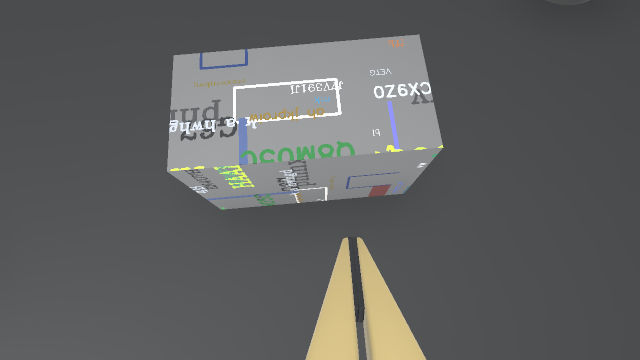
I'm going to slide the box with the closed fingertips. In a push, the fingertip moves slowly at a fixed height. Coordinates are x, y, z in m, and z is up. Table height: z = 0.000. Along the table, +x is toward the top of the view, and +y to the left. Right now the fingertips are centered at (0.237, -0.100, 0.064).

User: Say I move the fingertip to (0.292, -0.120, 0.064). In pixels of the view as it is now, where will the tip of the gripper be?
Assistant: (393, 118)

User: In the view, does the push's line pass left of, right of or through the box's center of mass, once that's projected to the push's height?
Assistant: Right of it

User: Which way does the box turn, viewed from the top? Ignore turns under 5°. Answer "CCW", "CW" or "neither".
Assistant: CCW
